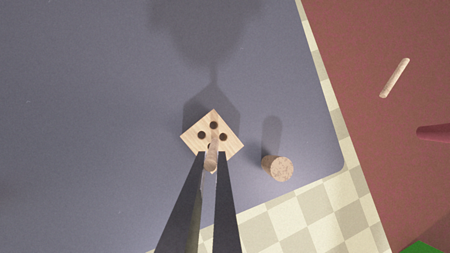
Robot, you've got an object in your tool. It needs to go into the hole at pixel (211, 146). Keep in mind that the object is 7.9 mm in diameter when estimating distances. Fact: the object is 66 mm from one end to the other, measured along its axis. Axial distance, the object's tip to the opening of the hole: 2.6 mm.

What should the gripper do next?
Swing the object's rear end 9 degrees to the right and 10 degrees toward the top of the picture, pivoting on its leading end. Shift the object 0.0032 m to the left and 0.0053 m toward the bottom of the picture. Then slide it straight in.
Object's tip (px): (215, 141)
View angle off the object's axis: 13 degrees
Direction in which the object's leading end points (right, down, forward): [0.00, -0.13, 0.99]
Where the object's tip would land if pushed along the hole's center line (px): (214, 141)
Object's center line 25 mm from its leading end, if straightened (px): (218, 143)
